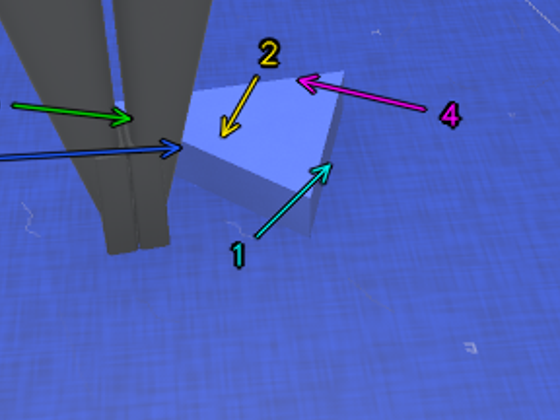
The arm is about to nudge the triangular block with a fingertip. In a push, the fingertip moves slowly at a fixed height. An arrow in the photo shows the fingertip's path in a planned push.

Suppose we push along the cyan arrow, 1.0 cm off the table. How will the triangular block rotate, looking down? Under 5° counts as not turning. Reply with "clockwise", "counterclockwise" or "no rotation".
counterclockwise
